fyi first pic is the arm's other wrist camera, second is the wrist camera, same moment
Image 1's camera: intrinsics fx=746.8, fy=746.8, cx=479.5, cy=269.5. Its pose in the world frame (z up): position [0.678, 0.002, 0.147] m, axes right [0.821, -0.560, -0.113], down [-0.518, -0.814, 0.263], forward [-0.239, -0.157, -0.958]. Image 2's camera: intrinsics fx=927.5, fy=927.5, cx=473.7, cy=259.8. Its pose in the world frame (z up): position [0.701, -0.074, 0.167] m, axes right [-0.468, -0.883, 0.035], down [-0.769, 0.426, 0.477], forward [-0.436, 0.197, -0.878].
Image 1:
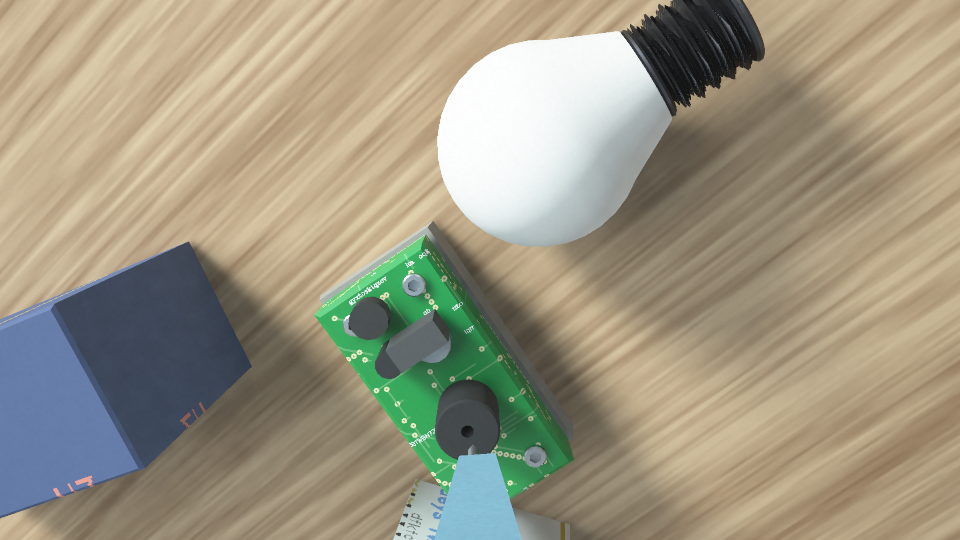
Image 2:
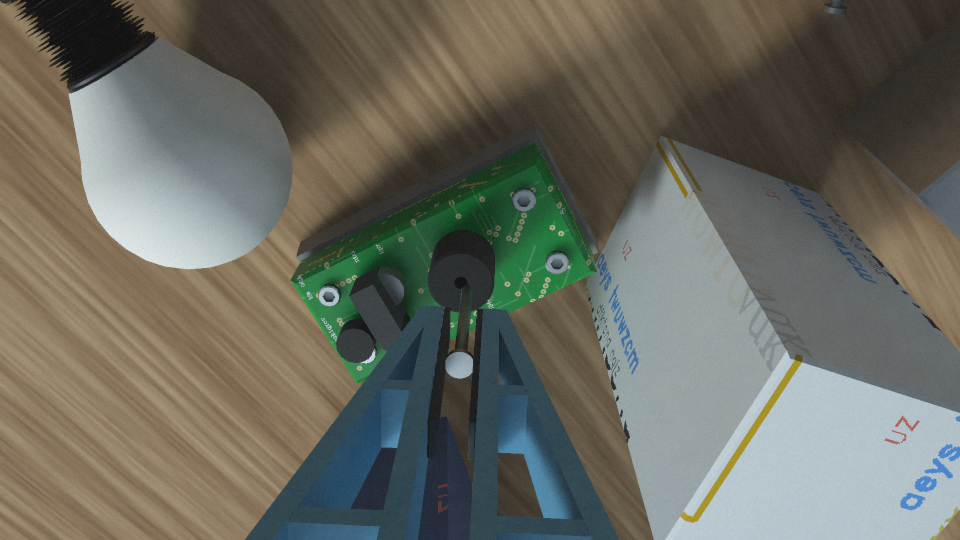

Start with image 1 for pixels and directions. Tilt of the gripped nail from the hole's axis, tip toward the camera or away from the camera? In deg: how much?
0.0°
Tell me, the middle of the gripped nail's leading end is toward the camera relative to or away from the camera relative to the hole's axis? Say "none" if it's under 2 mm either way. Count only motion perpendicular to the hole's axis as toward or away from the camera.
none
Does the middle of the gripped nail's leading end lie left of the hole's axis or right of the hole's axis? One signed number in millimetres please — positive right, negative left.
1.1
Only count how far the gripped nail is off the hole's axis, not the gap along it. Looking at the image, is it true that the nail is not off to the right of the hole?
No
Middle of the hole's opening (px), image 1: (467,431)
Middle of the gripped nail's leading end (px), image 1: (473,444)
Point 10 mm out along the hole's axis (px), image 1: (466,456)
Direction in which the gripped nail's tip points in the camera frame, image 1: [-0.02, -0.19, 0.98]
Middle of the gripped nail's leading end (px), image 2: (467,284)
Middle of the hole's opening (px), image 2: (460,283)
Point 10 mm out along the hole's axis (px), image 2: (457,307)
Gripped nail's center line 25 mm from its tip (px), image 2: (461,351)
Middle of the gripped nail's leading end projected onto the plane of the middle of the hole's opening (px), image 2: (468,278)
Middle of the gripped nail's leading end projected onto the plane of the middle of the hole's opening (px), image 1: (473,438)
